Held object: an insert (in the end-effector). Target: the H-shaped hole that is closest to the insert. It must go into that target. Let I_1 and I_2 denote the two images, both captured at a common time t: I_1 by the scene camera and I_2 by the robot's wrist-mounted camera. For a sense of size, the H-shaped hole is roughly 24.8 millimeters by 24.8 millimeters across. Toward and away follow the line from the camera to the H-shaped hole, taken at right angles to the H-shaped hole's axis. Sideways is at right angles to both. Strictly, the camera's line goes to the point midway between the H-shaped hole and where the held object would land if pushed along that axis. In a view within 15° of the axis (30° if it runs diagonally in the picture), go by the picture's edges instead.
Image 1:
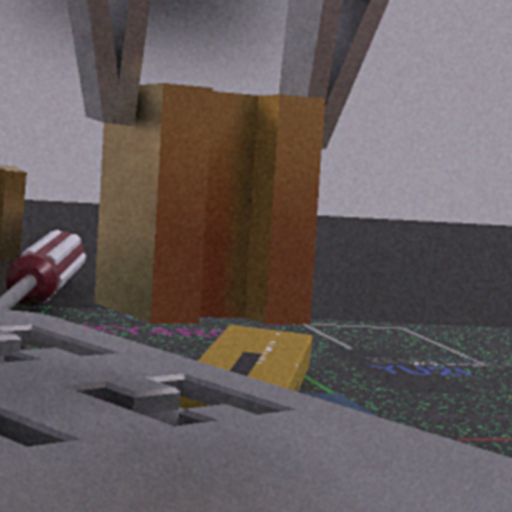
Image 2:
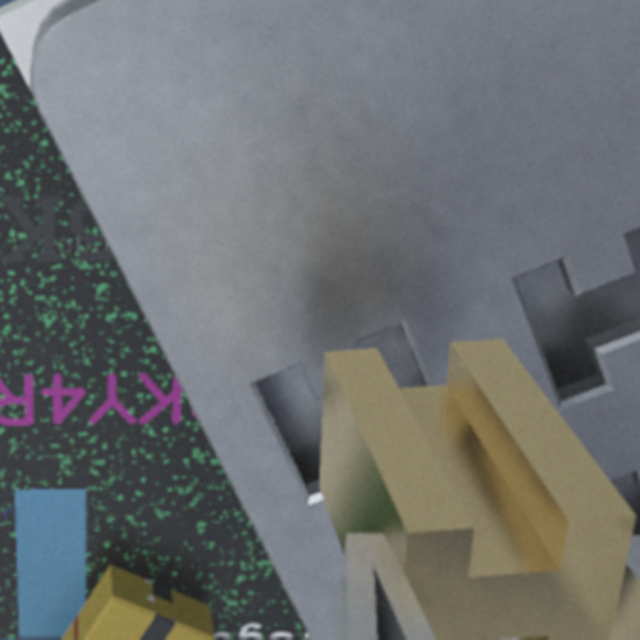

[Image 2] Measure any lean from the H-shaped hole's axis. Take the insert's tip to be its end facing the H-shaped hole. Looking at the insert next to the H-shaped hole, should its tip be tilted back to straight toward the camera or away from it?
Its tip should be tilted back away from the camera.
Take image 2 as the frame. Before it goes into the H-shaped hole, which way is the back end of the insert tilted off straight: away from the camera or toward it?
The back end is tilted 4.1° away from the camera.
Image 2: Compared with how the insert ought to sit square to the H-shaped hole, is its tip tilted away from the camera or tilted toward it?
Toward it
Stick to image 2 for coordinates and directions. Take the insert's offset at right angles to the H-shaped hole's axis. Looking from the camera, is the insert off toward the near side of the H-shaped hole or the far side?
Near side
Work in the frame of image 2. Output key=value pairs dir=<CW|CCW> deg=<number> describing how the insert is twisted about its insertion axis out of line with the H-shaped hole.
dir=CW deg=21.5
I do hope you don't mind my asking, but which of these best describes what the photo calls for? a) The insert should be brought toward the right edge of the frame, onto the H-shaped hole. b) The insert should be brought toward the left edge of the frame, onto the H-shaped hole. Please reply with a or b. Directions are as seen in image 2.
b
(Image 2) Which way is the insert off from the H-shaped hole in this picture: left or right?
right
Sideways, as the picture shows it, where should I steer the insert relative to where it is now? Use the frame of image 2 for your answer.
Further left
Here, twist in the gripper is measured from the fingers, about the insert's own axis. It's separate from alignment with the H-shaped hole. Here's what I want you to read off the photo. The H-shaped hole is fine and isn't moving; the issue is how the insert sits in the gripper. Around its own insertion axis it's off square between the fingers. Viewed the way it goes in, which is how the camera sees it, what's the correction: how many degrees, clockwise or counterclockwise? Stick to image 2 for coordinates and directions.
3.8 degrees clockwise
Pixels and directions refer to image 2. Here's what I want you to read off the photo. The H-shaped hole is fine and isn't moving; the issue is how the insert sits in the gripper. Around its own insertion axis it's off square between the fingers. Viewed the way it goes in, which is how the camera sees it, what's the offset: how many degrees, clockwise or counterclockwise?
3.8 degrees counterclockwise
